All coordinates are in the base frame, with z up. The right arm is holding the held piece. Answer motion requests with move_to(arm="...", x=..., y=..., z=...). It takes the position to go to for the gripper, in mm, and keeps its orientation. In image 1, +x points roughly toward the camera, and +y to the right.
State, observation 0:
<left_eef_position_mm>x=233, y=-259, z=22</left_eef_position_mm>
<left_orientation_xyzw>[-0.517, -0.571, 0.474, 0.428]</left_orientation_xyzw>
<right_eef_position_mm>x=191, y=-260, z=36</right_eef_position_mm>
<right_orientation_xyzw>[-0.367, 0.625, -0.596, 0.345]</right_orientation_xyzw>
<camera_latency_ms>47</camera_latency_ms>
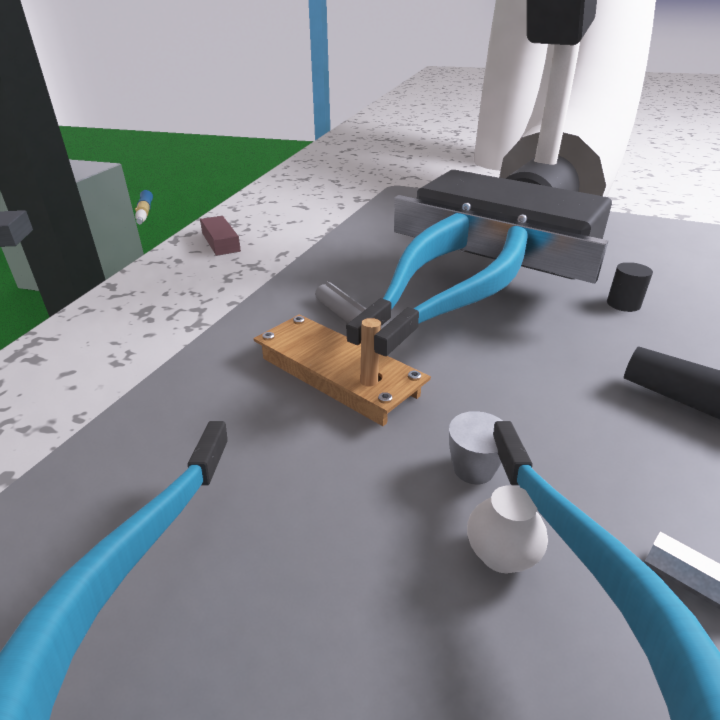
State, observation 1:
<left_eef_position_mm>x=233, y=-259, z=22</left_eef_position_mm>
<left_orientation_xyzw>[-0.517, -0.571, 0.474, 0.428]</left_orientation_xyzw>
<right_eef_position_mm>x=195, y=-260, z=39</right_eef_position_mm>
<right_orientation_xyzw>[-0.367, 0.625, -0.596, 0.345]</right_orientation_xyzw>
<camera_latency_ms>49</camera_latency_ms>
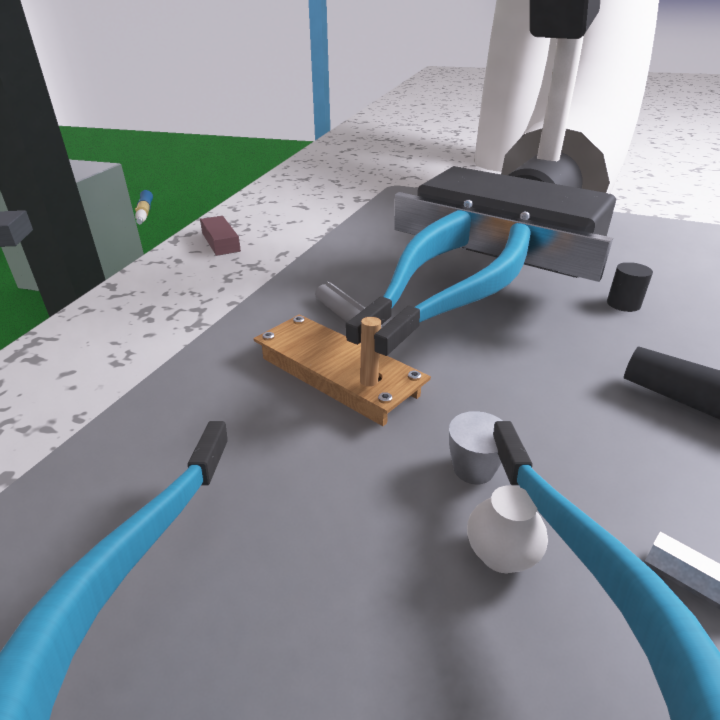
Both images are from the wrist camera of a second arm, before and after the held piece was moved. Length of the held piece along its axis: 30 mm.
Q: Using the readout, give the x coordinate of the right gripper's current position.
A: 195 mm
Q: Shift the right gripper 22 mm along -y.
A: move_to(arm="right", x=195, y=-282, z=39)
